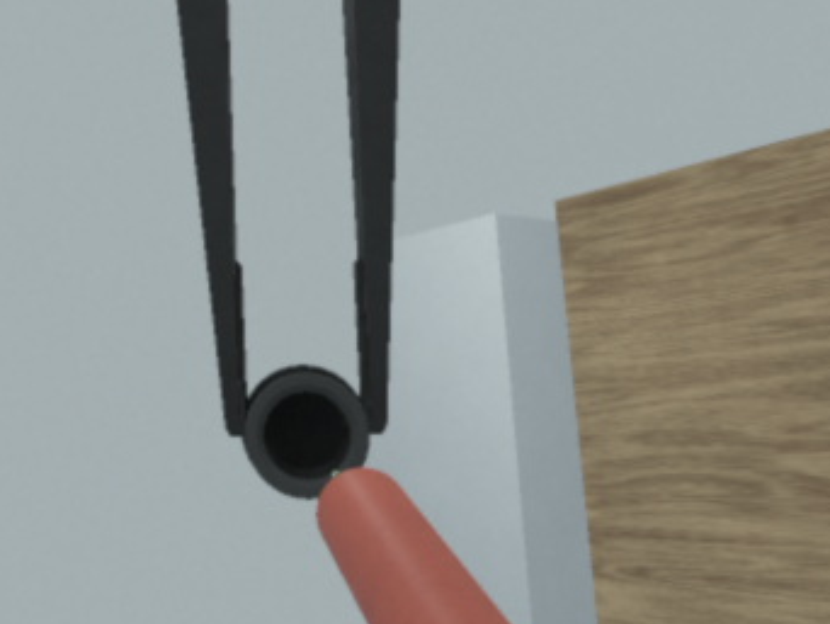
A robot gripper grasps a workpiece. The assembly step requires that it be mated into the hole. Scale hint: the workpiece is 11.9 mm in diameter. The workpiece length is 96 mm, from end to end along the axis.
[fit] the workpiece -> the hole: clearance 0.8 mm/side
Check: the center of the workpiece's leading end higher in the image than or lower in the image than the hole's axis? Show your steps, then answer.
Leading end at [337, 474], hole at [307, 435]
Gap along the axis ≈ 14.6 mm
Pushed straight in, it lands at [332, 466]
Its miss has a component of 30.7 px toward the bottom of the picture
Scale that way ≈ 6.63 px/mm
Offset = 30.7 / 6.63 = 4.6 mm
Answer: Lower

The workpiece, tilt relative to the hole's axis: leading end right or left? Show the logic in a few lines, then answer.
Leading end at [337, 474]
30 mm back along its center line: [389, 554]
If it were straight, that would be at [348, 496]
The difference has a component of 39.2 px right
At about 8.77 px/mm, that's 39.2 / 8.77 = 4.5 mm
Its rear end leans asin(4.5 / 30) = 9° that way, so its leading end points left
Answer: Left

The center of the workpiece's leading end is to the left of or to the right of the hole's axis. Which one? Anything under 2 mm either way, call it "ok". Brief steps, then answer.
Leading end at [337, 474], hole at [307, 435]
Gap along the axis ≈ 14.6 mm
Pushed straight in, it lands at [332, 466]
Its miss has a component of 25.2 px right
Scale that way ≈ 6.54 px/mm
Offset = 25.2 / 6.54 = 3.9 mm
Answer: Right

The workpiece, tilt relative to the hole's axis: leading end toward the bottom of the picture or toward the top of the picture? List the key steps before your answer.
Leading end at [337, 474]
30 mm back along its center line: [389, 554]
If it were straight, that would be at [348, 496]
The difference has a component of 58.8 px toward the bottom of the picture
At about 8.93 px/mm, that's 58.8 / 8.93 = 6.6 mm
Its rear end leans asin(6.6 / 30) = 13° that way, so its leading end points toward the top of the picture
Answer: Up

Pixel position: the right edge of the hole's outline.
[351, 436]
